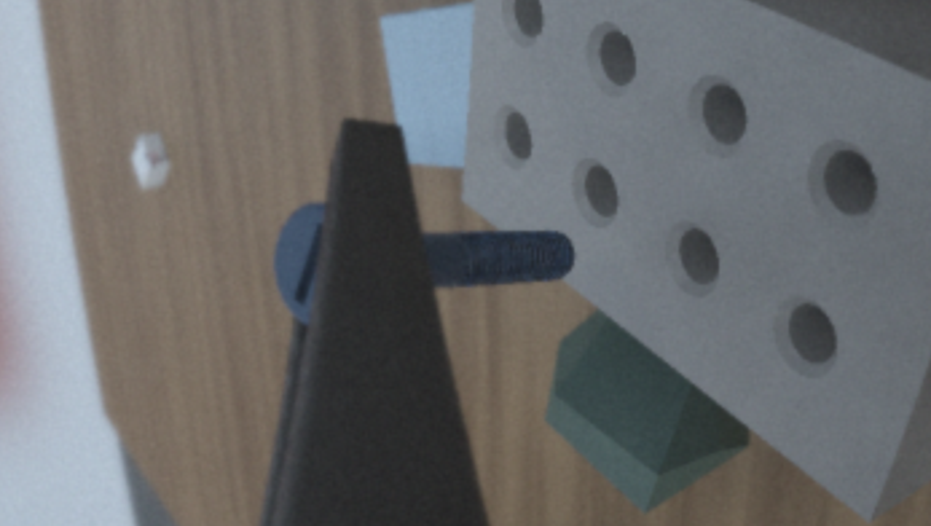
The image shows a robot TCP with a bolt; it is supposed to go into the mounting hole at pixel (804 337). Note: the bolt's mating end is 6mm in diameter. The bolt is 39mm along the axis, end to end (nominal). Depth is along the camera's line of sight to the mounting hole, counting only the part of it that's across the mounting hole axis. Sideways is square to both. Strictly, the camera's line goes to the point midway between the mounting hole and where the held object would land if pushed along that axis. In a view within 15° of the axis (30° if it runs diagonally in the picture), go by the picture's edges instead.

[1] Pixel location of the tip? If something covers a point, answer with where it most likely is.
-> [555, 255]
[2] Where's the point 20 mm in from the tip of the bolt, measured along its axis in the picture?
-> [446, 260]
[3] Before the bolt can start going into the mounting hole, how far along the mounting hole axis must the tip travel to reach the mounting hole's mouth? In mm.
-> 9.4 mm
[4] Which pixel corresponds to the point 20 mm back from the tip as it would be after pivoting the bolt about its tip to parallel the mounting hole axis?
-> [408, 300]
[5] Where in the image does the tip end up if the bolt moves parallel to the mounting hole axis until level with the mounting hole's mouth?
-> [616, 236]
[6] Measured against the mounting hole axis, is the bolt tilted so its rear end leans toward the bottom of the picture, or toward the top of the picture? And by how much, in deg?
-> 6° up
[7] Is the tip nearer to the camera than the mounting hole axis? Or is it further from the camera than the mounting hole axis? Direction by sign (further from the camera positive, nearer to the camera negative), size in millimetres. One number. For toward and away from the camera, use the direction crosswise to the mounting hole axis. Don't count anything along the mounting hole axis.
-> 24.5
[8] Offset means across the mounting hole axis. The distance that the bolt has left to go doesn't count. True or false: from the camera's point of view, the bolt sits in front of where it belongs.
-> False
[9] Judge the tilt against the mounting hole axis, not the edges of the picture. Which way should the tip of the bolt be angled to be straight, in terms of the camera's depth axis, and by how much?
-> Toward the camera, 23°
